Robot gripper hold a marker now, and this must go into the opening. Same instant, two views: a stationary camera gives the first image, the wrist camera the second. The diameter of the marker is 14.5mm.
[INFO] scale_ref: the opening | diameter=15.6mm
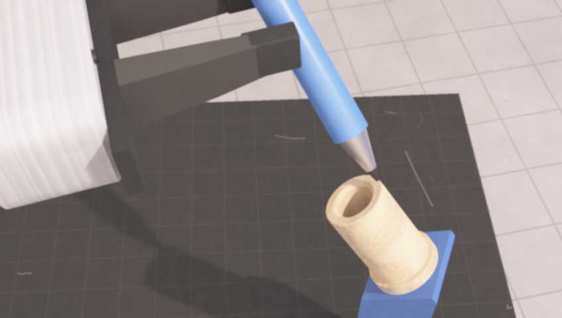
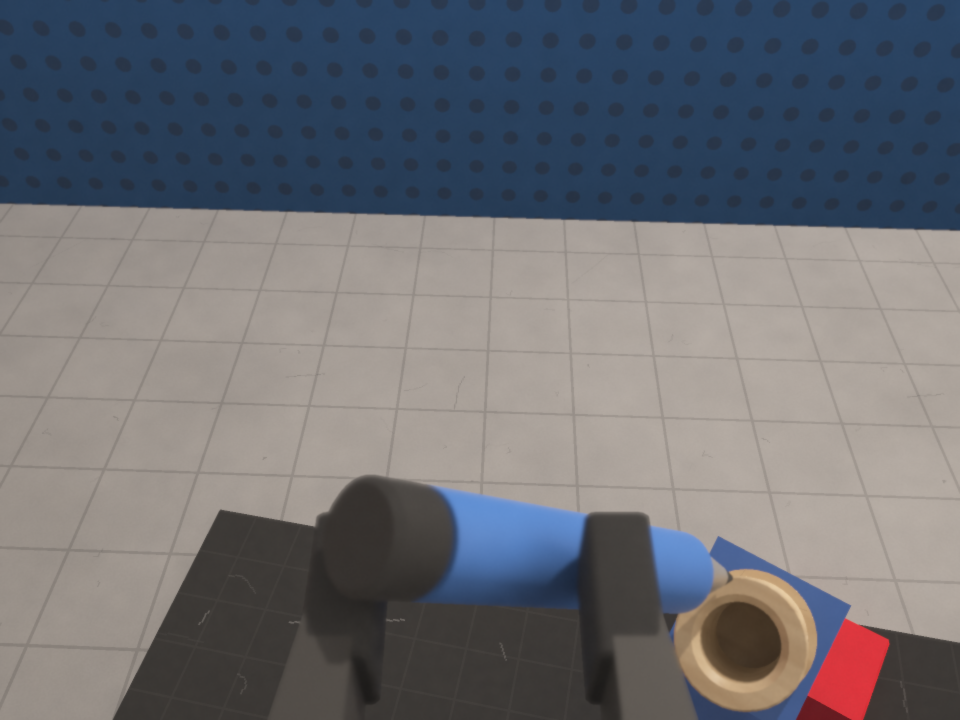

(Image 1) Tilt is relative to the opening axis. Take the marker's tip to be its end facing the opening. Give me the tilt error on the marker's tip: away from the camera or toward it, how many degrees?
Toward the camera, 20°
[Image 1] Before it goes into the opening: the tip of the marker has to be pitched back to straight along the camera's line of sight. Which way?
Away from the lens
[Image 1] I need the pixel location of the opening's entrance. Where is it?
x=353, y=199
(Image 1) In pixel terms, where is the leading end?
x=377, y=180
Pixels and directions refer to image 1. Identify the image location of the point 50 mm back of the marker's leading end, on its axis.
x=314, y=69
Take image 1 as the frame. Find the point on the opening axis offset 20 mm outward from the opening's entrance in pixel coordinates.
x=326, y=166
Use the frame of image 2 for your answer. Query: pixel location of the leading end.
x=729, y=577
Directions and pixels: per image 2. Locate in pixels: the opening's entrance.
x=739, y=642
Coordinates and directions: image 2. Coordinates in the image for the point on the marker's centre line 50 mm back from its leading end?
x=587, y=561
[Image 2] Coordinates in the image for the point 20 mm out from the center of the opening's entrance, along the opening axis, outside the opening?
x=731, y=649
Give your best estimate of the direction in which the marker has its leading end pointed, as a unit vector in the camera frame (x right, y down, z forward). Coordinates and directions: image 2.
[0.65, 0.23, 0.72]
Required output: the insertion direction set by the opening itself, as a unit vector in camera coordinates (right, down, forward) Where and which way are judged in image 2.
[0.33, 0.24, 0.91]
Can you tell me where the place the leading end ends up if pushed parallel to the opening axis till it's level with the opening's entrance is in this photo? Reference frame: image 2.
x=730, y=577
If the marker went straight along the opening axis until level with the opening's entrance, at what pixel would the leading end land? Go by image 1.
x=380, y=183
